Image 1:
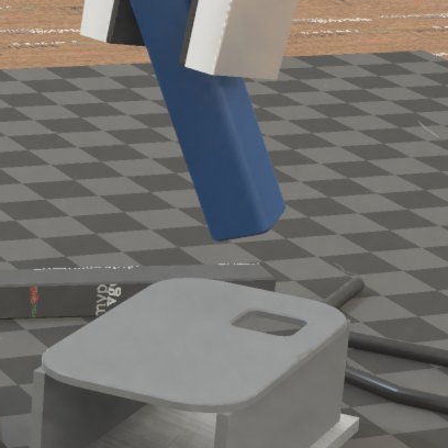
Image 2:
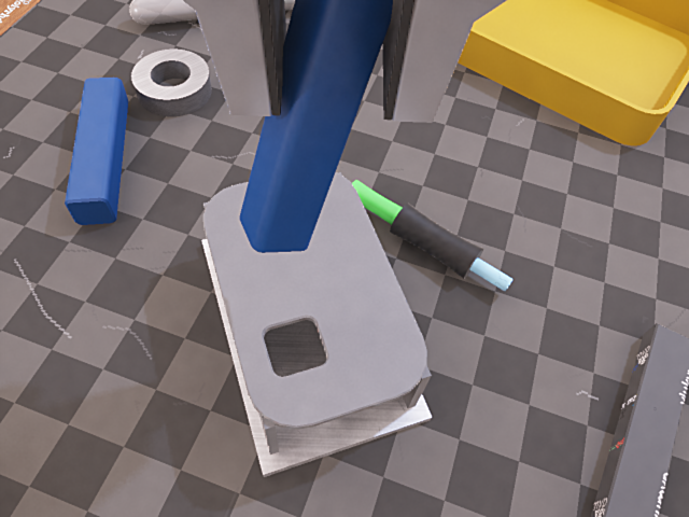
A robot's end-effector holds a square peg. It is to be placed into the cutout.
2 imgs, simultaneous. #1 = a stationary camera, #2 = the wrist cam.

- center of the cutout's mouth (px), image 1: (269, 321)
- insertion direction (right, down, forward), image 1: [-0.06, 0.95, 0.32]
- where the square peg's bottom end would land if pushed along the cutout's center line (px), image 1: (239, 343)

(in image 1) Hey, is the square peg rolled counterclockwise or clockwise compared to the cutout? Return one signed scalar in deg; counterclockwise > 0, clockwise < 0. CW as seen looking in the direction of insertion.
1.7

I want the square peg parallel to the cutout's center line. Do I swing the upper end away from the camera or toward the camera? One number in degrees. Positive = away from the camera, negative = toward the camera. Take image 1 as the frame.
3.6
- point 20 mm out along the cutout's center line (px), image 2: (294, 314)
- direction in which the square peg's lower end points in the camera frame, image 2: [-0.31, 0.73, 0.61]

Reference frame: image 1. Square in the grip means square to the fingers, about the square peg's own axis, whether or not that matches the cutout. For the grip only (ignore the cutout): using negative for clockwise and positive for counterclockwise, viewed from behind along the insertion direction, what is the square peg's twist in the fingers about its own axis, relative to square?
24.0°

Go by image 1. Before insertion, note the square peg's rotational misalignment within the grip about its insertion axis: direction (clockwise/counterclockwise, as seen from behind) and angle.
Counterclockwise, 24.0°
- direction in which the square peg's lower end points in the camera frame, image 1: [0.33, 0.89, 0.32]
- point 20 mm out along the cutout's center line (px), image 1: (276, 247)

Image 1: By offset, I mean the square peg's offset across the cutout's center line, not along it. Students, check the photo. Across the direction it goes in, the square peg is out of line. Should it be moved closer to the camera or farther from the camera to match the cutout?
Farther

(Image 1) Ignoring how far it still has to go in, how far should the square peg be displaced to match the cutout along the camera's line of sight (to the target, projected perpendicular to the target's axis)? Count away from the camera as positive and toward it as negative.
+18.5 mm
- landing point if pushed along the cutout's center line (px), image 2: (277, 290)
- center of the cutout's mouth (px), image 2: (295, 345)
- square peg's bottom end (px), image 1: (250, 225)
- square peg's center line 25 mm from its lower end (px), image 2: (297, 156)
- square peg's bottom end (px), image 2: (272, 234)
